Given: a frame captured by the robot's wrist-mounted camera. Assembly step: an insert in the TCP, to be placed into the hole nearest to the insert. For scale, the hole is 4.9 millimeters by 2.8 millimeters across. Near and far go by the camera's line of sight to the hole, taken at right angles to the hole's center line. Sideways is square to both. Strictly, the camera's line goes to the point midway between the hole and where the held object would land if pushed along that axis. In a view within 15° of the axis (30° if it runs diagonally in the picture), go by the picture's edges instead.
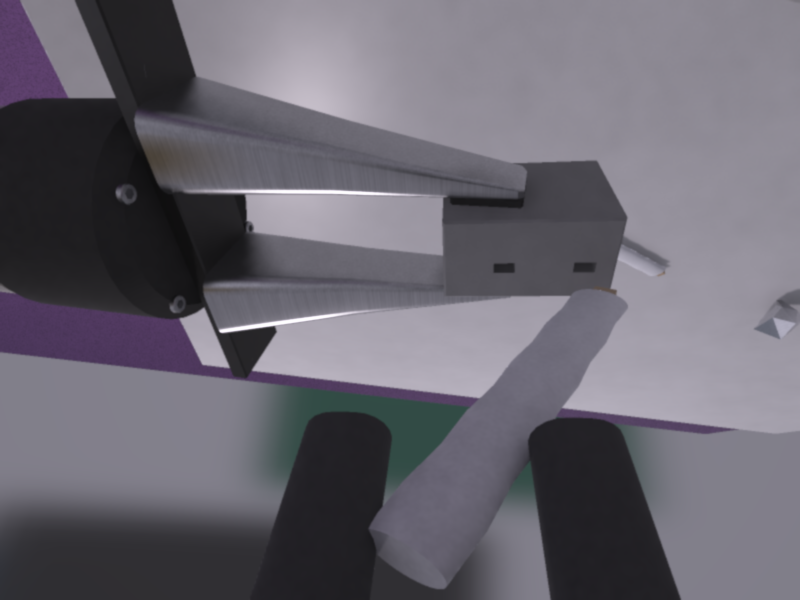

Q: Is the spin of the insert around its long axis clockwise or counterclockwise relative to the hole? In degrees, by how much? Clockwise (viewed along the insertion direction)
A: 4° counterclockwise
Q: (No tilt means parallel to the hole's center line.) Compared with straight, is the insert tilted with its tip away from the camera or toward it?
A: It's tilted with its tip away from the camera.
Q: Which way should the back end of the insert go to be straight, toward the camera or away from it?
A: Away from the camera, by 25°.
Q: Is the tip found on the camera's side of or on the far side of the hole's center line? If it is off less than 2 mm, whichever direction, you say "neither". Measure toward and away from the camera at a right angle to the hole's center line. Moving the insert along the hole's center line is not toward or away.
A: Far side
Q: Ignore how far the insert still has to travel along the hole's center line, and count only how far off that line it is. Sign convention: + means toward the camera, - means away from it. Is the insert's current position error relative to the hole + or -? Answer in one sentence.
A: The error is -.
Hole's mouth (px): (584, 267)
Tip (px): (605, 292)
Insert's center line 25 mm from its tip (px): (569, 340)
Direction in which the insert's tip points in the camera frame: [0.58, -0.36, 0.73]
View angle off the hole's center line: 38°
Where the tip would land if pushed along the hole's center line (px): (600, 279)
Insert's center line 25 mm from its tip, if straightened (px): (637, 376)
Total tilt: 32°
